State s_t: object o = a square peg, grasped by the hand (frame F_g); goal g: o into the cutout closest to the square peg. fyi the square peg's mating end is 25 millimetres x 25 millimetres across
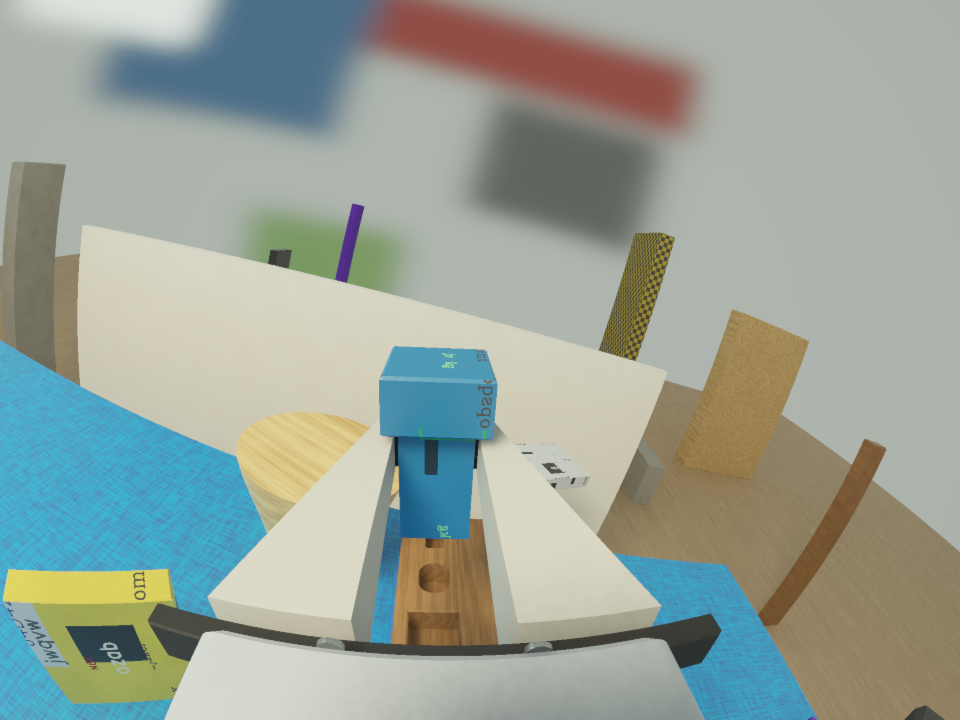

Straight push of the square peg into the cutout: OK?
Yes. It's lined up and straight, so slide it straight in.

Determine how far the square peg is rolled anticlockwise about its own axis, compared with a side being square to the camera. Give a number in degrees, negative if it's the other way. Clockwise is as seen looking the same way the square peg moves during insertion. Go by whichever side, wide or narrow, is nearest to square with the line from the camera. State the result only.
0
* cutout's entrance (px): [433, 630]
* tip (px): [435, 518]
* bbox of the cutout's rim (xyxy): [406, 610, 461, 650]
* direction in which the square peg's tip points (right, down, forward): [-0.06, 0.96, 0.29]
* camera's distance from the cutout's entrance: 22.6 cm
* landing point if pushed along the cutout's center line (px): [434, 630]
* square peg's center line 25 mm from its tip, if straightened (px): [436, 464]
